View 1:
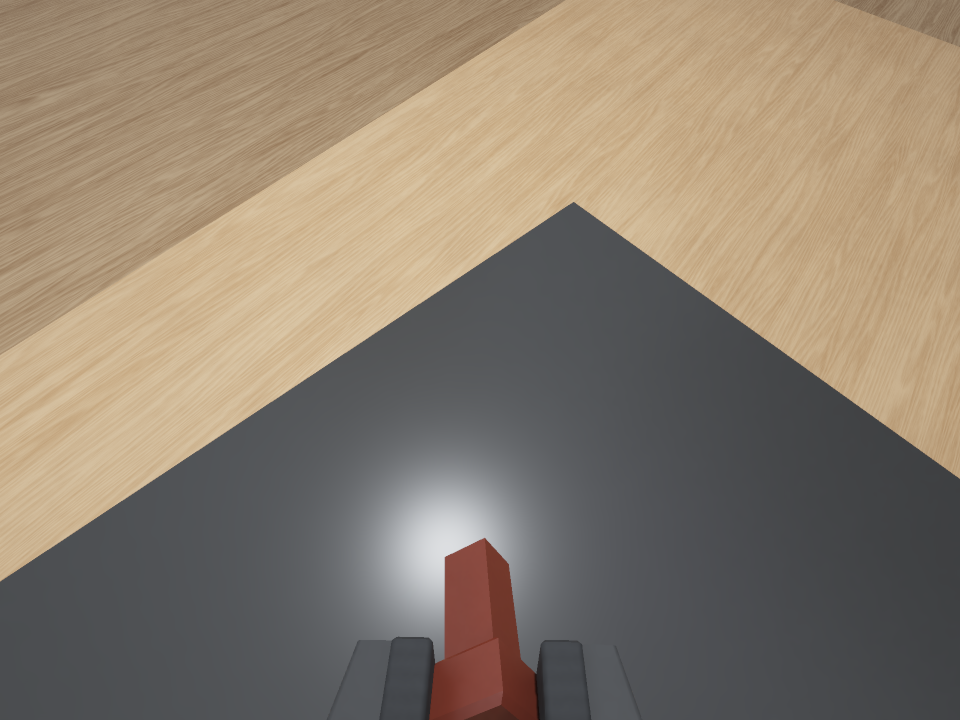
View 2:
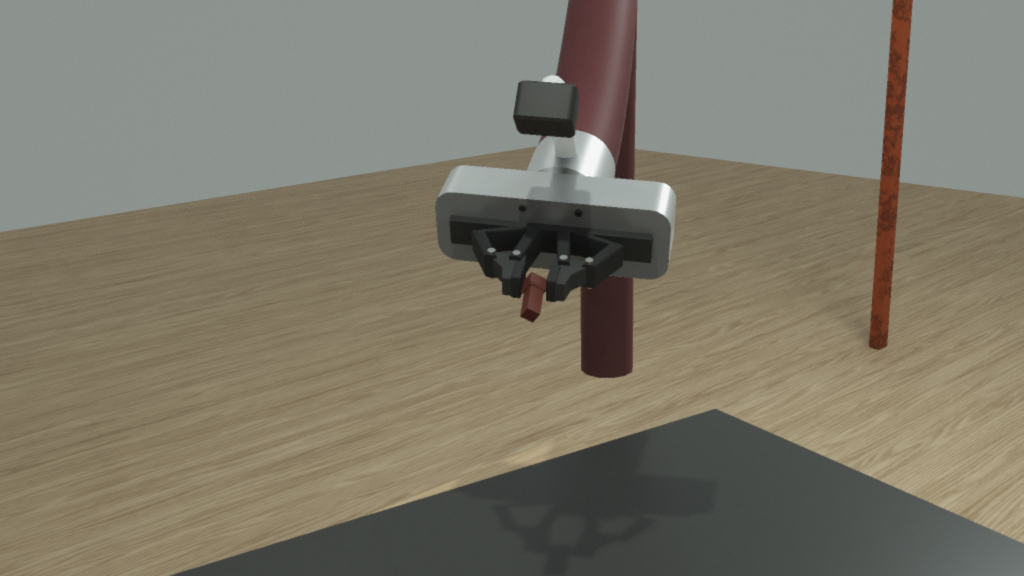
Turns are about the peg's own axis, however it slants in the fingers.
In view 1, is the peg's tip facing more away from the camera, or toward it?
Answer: away
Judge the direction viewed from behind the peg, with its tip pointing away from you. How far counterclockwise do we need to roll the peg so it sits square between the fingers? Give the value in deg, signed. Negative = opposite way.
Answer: -31.9
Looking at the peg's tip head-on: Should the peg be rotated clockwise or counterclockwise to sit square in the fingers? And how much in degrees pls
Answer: counterclockwise, 31.9°
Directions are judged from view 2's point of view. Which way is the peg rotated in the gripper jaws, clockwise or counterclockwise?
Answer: clockwise
